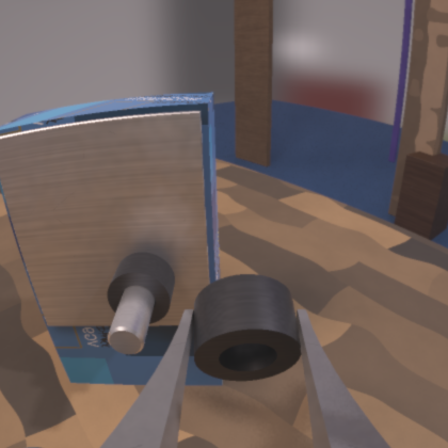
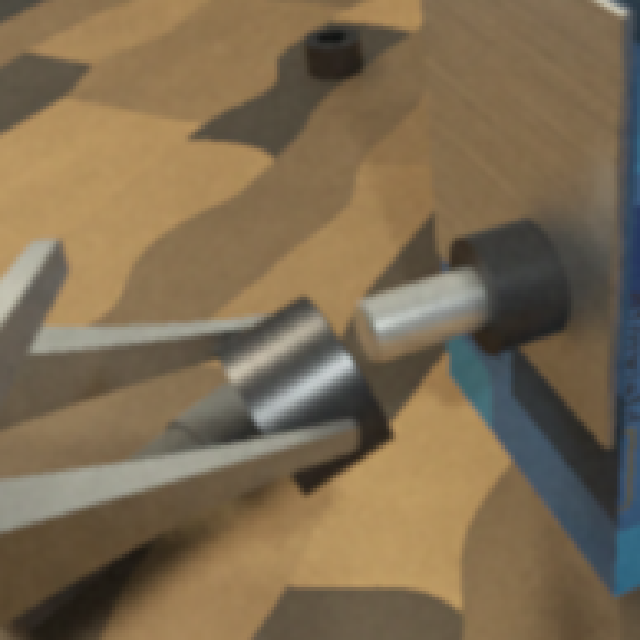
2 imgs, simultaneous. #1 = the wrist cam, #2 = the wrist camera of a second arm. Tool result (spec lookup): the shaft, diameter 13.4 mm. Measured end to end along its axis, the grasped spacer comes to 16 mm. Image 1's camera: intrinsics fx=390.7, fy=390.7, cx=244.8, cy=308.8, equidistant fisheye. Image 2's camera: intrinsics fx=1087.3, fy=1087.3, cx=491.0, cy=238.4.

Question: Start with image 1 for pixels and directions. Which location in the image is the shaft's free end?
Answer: (125, 342)

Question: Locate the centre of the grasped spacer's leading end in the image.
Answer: (243, 305)

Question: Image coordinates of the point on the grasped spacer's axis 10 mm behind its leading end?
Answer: (246, 337)

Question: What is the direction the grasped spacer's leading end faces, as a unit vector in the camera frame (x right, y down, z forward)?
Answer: [-0.07, -0.81, 0.58]

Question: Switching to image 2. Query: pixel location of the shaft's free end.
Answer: (364, 332)

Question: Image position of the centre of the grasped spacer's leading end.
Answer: (349, 366)

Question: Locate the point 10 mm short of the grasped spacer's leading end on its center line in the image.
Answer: (293, 402)

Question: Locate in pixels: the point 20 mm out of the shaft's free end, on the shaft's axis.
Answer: (268, 363)

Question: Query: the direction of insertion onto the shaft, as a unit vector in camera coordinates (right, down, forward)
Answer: [0.89, -0.27, 0.37]

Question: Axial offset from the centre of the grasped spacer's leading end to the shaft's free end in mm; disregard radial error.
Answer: 16 mm

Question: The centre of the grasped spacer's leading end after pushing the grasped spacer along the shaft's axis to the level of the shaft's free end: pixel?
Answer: (444, 334)

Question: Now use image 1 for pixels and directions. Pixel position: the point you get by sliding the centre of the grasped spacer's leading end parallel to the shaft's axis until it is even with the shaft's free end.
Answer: (242, 272)

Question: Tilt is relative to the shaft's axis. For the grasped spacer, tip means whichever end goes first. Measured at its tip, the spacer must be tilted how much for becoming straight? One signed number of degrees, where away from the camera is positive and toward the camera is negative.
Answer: +15°

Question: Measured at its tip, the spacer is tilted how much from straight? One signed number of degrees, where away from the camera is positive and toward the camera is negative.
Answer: -15°

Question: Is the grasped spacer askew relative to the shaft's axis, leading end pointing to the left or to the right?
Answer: left

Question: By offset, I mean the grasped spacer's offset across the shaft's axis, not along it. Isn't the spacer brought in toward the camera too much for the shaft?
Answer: Yes

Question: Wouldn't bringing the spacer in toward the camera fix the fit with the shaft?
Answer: No

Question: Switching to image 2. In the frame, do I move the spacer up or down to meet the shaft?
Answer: up

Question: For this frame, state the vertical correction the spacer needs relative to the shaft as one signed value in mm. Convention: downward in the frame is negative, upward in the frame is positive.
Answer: +5 mm
